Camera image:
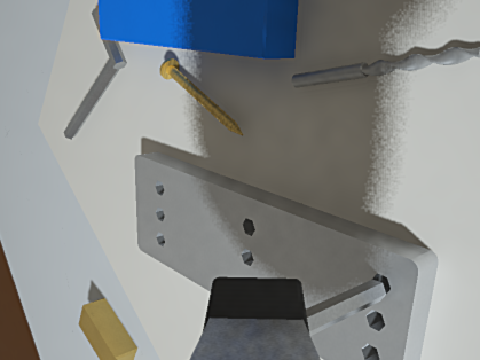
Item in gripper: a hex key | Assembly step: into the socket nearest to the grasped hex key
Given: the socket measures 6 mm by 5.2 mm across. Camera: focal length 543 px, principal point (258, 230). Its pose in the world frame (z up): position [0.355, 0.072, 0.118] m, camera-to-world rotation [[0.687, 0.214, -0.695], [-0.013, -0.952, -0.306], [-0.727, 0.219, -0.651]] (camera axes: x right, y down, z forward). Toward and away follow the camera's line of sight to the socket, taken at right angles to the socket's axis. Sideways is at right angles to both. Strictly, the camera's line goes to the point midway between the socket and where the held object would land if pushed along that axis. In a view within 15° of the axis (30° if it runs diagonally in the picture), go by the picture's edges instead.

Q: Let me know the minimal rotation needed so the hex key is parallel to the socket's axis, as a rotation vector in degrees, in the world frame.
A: [2, -2, 0]
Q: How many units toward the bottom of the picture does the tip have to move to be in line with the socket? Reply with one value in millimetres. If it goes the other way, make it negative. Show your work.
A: Tip at (377, 289), socket at (380, 284)
Gap along the axis ≈ 1.2 mm
Pushed straight in, it lands at (379, 288)
Its miss has a component of 3.0 px toward the bottom of the picture
Scale that way ≈ 4.04 px/mm
Offset = 3.0 / 4.04 = 0.7 mm
=> -0.7
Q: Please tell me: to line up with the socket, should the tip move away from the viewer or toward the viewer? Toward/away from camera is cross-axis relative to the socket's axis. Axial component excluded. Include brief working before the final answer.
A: Tip at (377, 289), socket at (380, 284)
Gap along the axis ≈ 1.2 mm
Pushed straight in, it lands at (379, 288)
Its miss has a component of 2.5 px away from the viewer
Scale that way ≈ 3.08 px/mm
Offset = 2.5 / 3.08 = 0.8 mm
=> toward
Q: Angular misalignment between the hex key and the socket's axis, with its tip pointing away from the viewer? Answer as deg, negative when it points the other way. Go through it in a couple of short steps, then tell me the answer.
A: If it were straight, the hex key would be seen about 40° from end-on
It's seen about 38° from end-on
Its tail end leans 40 - 38 = 2° toward the viewer, so its tip points away from the viewer
=> 2
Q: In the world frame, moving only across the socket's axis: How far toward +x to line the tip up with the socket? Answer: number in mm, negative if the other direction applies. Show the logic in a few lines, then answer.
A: Move toward the bottom of the picture ≈ -0.8 mm, along [0.62, -0.79, 0.00]
Move away from the viewer ≈ -0.8 mm, along [-0.79, -0.62, 0.00]
x: -0.8 × 0.62 + -0.8 × -0.79 = 0.1 mm
=> 0.1
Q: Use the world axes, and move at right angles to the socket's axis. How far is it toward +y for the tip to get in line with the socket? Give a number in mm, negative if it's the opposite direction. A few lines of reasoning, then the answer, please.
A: Move toward the bottom of the picture ≈ -0.8 mm, along [0.62, -0.79, 0.00]
Move away from the viewer ≈ -0.8 mm, along [-0.79, -0.62, 0.00]
y: -0.8 × -0.79 + -0.8 × -0.62 = 1.1 mm
=> 1.1
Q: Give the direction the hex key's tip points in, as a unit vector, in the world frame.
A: [-0.03, -0.04, -1.00]
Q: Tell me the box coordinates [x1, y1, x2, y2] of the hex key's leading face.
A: [368, 279, 386, 300]
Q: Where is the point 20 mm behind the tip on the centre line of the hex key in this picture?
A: (327, 313)
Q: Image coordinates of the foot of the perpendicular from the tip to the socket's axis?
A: (378, 286)
